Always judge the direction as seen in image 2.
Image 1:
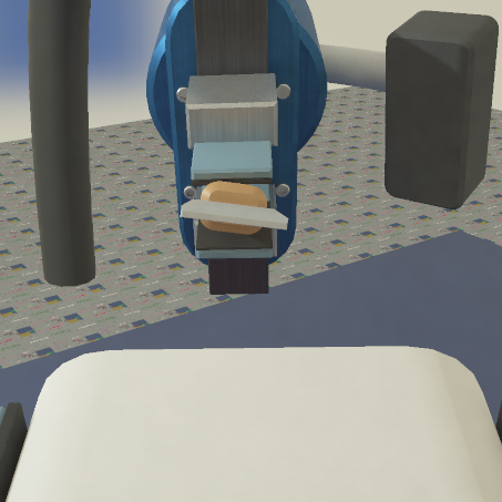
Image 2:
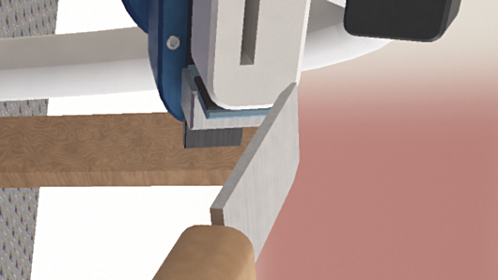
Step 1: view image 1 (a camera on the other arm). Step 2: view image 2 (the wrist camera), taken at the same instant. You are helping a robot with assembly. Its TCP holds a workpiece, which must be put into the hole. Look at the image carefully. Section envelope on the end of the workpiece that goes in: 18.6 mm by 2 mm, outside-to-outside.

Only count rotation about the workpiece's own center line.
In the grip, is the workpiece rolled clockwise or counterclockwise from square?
Counterclockwise

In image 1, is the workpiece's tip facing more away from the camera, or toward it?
Toward

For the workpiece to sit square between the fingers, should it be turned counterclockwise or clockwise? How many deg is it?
Clockwise, 9°
